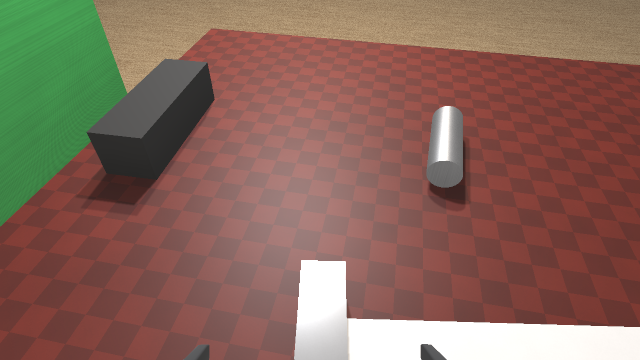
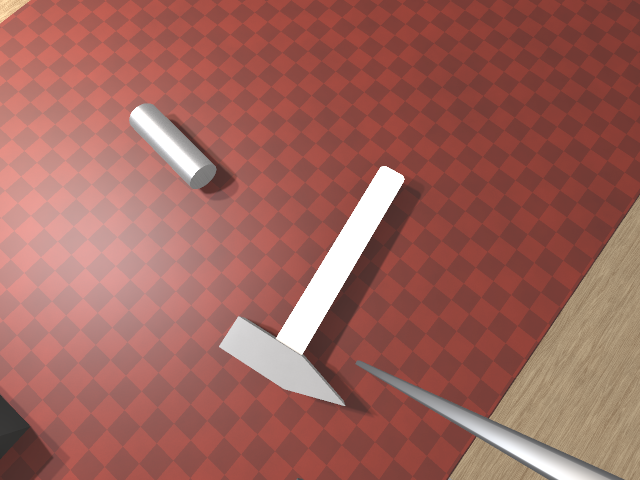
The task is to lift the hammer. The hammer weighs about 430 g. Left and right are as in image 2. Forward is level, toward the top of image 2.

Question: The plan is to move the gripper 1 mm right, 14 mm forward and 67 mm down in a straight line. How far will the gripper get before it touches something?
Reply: All the way
